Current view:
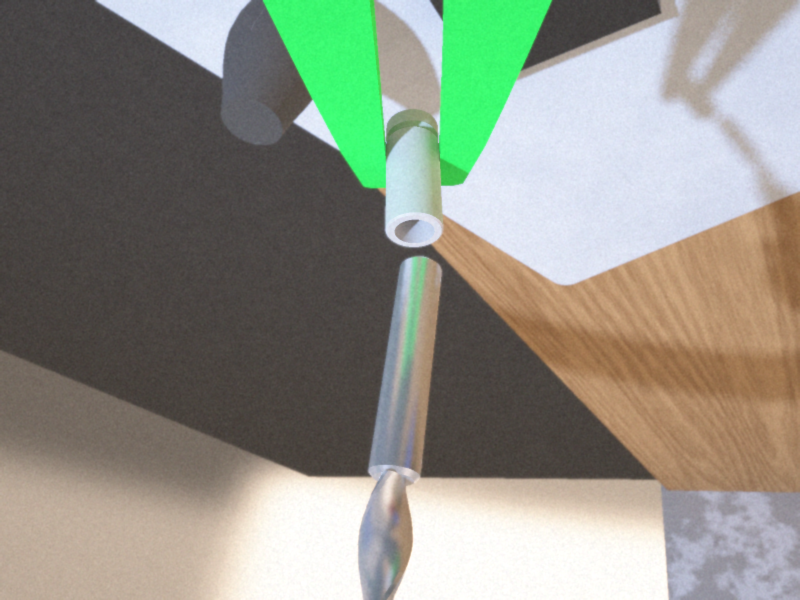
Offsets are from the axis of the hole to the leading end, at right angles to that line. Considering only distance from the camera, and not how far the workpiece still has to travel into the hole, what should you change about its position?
Move it farther from the camera
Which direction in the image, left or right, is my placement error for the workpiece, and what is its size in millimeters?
Right, 1 mm
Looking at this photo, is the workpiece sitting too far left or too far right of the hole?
It's sitting too far right.
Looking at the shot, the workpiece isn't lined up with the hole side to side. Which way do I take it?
Left
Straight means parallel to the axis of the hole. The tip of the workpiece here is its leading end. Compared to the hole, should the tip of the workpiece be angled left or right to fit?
Left.
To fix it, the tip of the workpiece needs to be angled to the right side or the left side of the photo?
It needs to be angled to the left side.
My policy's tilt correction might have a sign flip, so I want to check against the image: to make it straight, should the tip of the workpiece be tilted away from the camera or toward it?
The tip should be tilted toward the camera.
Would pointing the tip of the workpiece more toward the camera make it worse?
No
